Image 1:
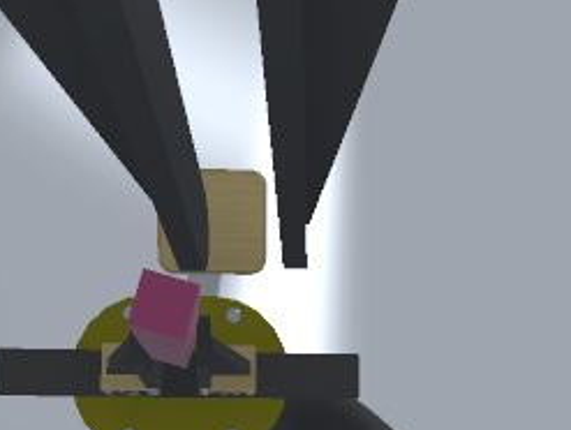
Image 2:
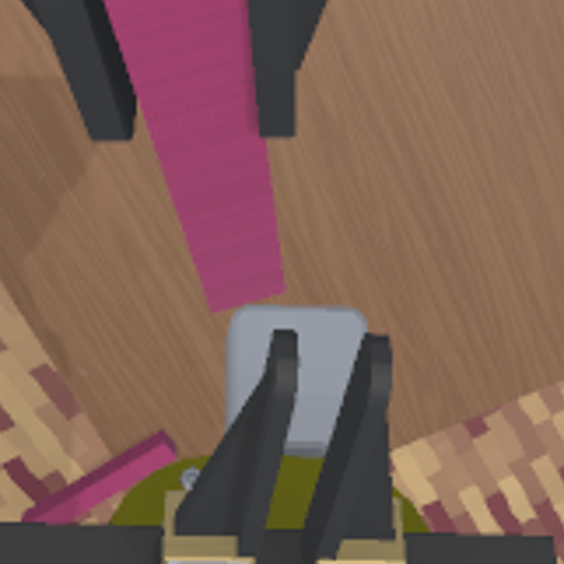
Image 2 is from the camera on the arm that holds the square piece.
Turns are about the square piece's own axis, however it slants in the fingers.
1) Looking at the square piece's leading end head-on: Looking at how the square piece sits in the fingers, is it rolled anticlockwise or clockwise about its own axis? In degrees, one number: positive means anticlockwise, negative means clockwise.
-15
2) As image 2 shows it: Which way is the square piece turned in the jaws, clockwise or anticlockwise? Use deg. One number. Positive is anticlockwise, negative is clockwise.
15
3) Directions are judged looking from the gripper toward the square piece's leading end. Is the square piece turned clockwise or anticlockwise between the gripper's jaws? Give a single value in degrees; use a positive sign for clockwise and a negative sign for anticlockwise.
-15
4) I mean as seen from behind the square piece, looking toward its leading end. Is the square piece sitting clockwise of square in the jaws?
no
